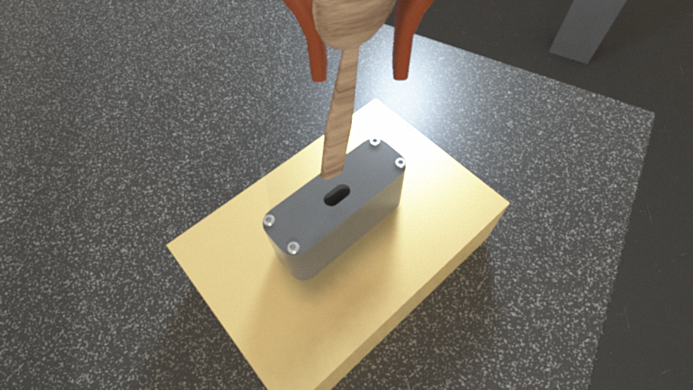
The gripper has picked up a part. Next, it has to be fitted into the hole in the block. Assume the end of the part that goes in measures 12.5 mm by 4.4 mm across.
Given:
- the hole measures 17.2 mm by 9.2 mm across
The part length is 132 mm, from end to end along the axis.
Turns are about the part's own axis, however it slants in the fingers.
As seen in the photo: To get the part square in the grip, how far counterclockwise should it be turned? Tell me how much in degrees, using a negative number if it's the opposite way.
-27
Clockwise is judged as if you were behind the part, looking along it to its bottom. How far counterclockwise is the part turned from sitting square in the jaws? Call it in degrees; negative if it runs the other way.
27
